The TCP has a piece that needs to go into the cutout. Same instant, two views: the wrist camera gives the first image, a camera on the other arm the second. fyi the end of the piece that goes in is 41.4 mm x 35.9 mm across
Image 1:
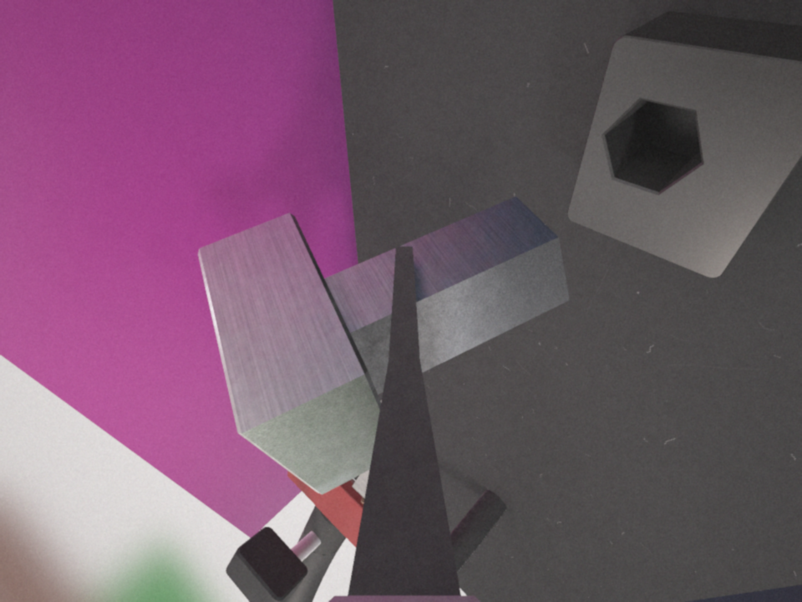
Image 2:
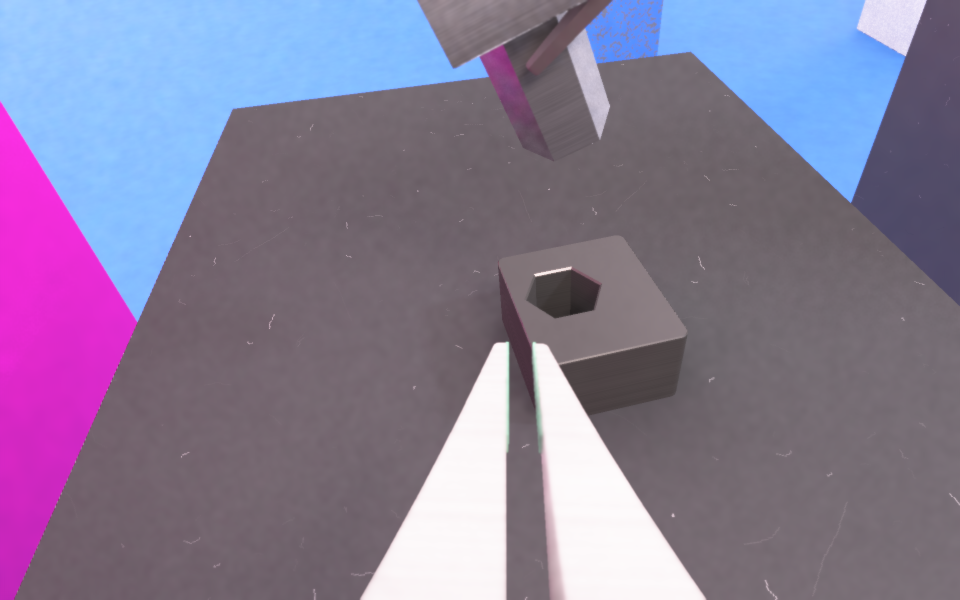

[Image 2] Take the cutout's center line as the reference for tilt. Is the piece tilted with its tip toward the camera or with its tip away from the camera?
It's tilted 13° with its tip away from the camera.

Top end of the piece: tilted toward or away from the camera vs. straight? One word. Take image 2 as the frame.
toward

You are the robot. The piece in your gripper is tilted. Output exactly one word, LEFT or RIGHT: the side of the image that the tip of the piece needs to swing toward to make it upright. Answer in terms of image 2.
LEFT

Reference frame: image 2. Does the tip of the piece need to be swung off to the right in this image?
No.

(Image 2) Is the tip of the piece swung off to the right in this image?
Yes.

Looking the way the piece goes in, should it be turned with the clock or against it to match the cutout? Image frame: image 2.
Against it

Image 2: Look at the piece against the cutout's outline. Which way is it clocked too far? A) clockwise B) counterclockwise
A
